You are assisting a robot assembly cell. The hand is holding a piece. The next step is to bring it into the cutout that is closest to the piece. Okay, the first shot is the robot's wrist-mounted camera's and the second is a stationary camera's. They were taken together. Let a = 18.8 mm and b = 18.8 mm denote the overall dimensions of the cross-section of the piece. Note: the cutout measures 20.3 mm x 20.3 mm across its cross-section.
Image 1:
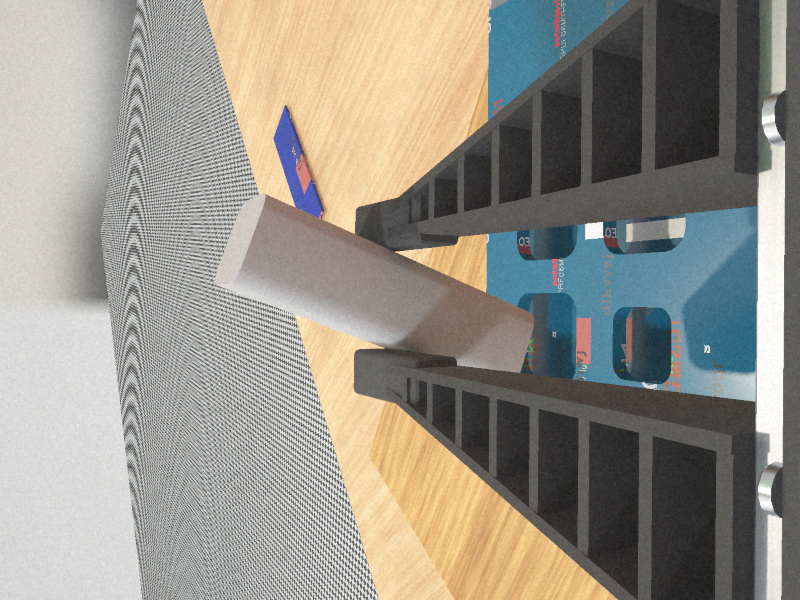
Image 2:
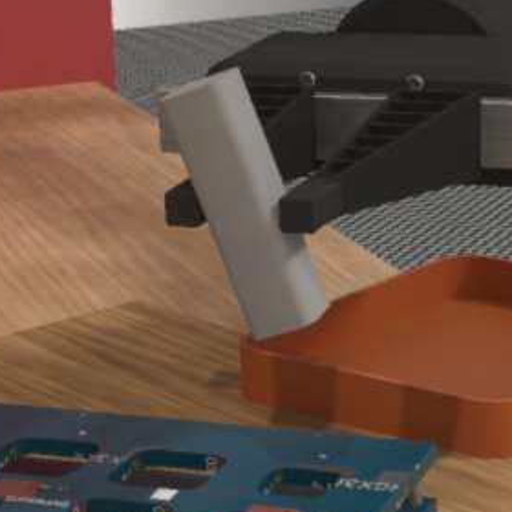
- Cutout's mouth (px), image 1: (640, 344)
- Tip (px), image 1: (502, 348)
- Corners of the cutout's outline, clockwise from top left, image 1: (612, 306), (671, 307), (671, 386), (612, 378)
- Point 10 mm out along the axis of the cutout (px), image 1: (614, 345)
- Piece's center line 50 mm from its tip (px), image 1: (319, 273)
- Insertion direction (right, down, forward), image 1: [0.87, 0.01, 0.50]
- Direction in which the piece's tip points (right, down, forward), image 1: [0.83, 0.34, 0.44]
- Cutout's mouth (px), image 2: (298, 482)
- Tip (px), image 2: (292, 322)
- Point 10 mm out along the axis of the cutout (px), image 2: (297, 448)
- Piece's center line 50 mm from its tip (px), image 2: (224, 149)
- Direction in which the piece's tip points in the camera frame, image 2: [0.36, 0.91, 0.20]
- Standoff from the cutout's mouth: 46 mm
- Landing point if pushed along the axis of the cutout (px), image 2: (297, 483)
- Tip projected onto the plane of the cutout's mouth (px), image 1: (638, 344)
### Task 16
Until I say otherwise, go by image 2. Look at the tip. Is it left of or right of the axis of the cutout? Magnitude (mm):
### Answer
0 mm
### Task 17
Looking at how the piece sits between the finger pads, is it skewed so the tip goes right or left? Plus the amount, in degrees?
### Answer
Right, 20°
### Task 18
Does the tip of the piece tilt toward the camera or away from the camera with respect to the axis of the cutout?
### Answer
Toward
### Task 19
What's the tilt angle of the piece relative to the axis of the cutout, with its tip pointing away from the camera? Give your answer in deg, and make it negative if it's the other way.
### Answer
-5
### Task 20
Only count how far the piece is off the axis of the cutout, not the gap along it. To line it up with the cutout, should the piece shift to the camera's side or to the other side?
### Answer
the other side
